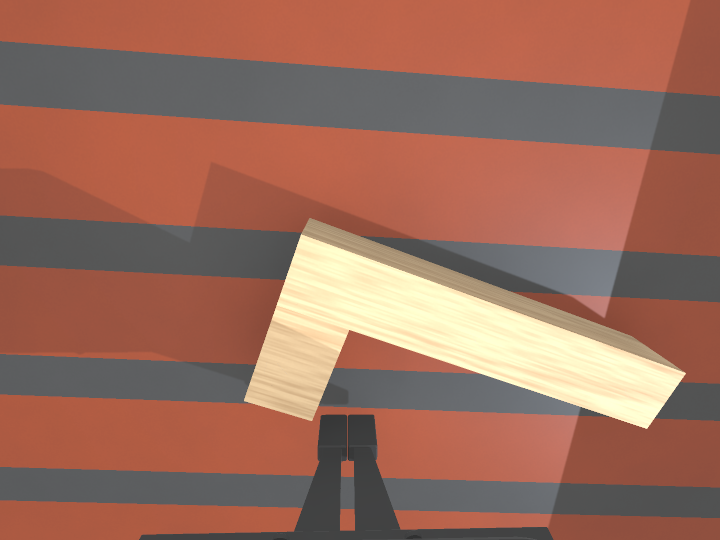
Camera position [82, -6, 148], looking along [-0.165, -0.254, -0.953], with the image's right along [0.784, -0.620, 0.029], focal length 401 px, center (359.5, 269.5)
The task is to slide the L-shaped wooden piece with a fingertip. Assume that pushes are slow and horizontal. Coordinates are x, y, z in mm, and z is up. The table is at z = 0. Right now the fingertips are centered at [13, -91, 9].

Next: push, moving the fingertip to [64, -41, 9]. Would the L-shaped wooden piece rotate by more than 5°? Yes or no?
Yes

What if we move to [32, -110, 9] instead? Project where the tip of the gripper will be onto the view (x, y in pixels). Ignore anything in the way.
[408, 426]

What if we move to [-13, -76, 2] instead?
[277, 421]
